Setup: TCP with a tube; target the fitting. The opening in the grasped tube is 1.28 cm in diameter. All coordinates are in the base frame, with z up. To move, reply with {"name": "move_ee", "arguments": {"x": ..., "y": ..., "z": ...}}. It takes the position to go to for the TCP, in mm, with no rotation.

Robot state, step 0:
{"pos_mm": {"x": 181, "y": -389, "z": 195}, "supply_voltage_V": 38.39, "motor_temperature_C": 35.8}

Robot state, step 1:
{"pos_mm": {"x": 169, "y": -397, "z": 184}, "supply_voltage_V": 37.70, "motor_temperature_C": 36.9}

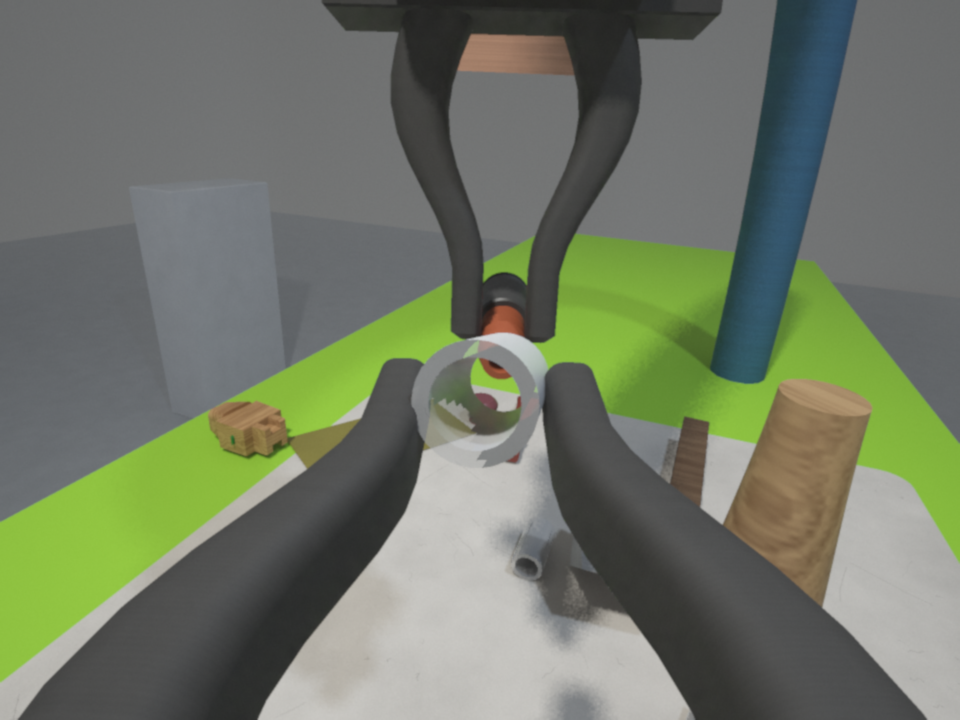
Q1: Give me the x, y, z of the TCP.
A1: {"x": 169, "y": -397, "z": 184}
